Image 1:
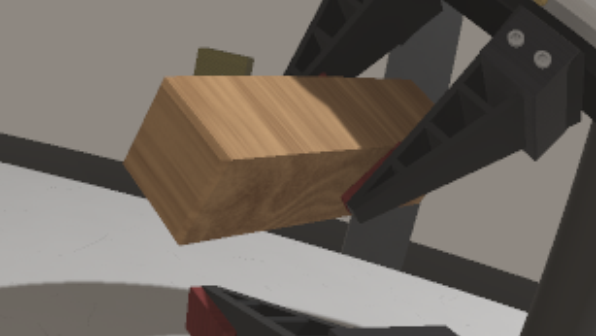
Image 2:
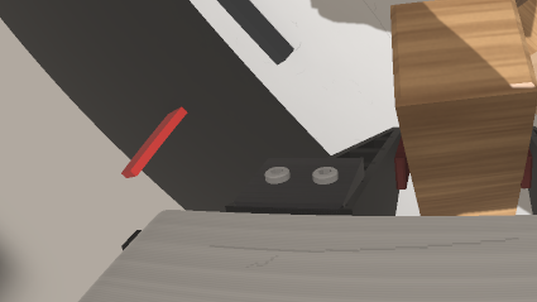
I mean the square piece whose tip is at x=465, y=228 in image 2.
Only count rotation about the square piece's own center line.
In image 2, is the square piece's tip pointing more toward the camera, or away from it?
Away
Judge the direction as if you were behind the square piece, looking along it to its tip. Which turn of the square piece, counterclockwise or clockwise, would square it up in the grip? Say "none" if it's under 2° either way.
Clockwise
